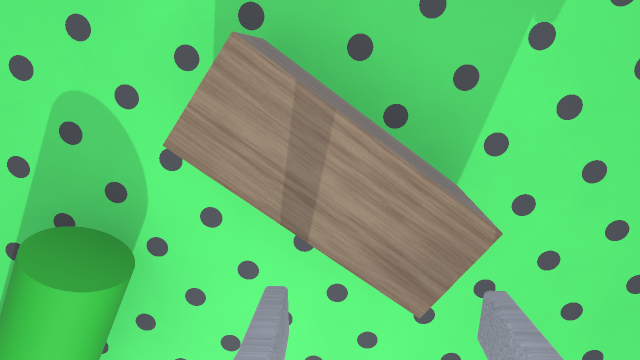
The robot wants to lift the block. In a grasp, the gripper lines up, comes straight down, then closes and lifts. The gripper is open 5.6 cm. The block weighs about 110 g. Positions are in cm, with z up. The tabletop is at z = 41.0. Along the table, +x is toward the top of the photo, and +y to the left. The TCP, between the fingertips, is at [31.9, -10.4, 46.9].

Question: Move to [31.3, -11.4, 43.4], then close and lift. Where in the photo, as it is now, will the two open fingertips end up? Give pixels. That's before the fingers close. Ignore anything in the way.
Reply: [324, 269] and [472, 272]

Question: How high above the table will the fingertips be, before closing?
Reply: 2.4 cm

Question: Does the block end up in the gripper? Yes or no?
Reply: No

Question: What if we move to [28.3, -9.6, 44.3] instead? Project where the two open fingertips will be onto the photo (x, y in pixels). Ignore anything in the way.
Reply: [279, 349] and [425, 353]

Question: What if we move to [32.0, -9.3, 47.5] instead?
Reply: [249, 322] and [451, 327]

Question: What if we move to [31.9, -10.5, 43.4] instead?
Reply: [302, 255] and [451, 257]

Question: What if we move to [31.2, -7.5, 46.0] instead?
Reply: [204, 310] and [377, 315]
